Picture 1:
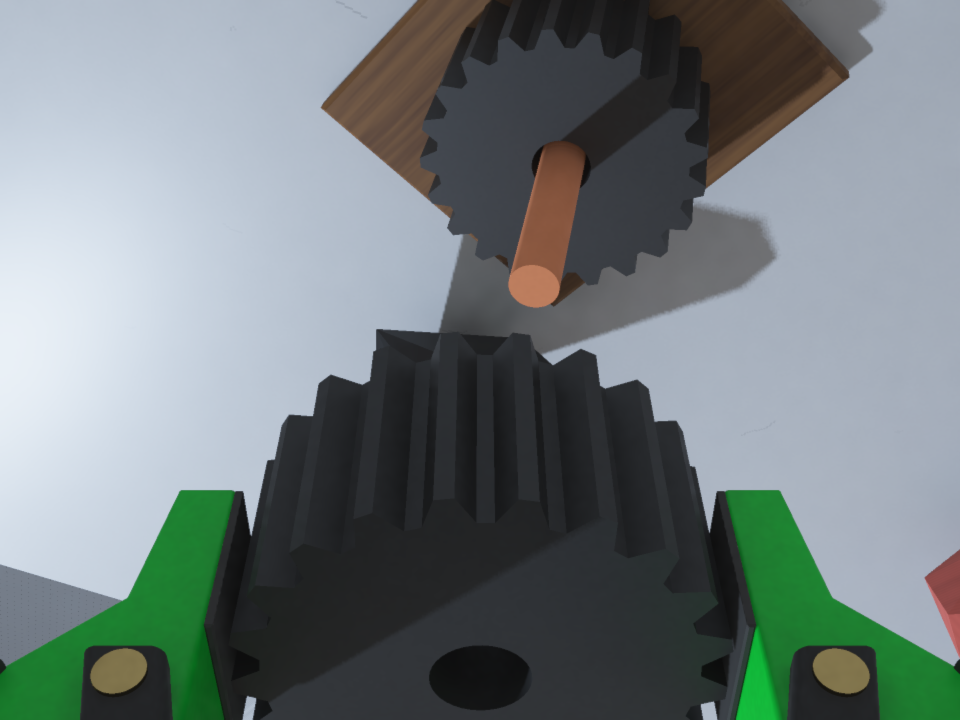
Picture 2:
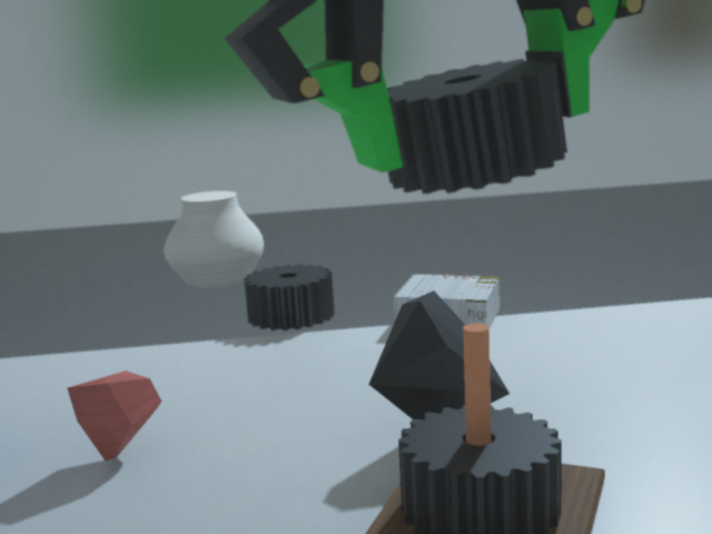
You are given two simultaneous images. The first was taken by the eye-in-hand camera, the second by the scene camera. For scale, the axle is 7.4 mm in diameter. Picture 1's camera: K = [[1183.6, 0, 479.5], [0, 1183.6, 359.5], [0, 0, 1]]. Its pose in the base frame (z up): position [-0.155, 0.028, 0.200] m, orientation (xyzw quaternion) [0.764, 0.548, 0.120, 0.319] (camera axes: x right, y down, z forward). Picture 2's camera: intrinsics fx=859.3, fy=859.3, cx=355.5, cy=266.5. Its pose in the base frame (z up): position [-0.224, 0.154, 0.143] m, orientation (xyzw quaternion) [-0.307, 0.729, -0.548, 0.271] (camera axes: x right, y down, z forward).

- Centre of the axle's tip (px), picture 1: [533, 286]
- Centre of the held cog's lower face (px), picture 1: [480, 504]
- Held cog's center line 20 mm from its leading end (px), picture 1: [480, 649]
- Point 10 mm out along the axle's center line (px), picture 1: [524, 328]
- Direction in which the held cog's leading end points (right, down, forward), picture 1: [0.00, -0.61, 0.79]
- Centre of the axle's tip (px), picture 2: [476, 327]
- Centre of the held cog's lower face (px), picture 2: [477, 166]
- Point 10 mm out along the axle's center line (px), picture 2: [475, 294]
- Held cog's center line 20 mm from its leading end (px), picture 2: [464, 92]
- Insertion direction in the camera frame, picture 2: [0.06, 0.97, 0.25]
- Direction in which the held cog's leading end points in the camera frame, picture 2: [0.21, 0.92, 0.32]
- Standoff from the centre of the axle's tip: 46.8 mm
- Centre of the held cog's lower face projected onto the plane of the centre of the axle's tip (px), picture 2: [480, 330]
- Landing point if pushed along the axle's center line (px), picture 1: [535, 268]
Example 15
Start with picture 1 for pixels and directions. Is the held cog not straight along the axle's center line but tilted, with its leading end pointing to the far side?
Yes
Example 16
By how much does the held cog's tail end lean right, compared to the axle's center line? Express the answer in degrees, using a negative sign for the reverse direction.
9
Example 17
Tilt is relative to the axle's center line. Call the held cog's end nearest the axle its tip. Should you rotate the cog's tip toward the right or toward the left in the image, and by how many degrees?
Toward the right, 9°
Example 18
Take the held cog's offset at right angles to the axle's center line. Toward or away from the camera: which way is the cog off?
Toward the camera
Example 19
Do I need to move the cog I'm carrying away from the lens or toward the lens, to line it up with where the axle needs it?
I need to move it away from the lens.
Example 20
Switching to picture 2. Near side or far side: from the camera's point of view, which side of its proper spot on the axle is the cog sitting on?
Near side
